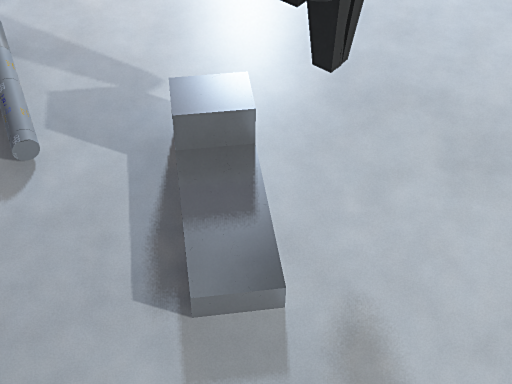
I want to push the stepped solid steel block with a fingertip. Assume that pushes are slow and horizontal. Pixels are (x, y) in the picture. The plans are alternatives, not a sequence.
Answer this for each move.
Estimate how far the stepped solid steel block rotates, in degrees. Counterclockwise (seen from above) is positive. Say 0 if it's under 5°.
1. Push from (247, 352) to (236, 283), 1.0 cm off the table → 0
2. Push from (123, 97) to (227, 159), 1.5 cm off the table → -18
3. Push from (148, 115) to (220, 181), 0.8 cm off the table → -10
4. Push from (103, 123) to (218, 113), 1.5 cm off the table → -25
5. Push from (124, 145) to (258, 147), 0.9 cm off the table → -40
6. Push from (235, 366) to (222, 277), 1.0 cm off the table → 0
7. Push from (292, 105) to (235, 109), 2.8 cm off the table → 13
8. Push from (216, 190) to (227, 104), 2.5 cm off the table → 0
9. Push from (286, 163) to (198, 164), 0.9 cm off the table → 28
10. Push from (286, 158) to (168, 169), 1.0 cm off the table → 39
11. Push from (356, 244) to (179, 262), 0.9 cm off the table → -36
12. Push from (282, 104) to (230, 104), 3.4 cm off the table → 16
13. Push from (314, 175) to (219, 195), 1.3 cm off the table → -28
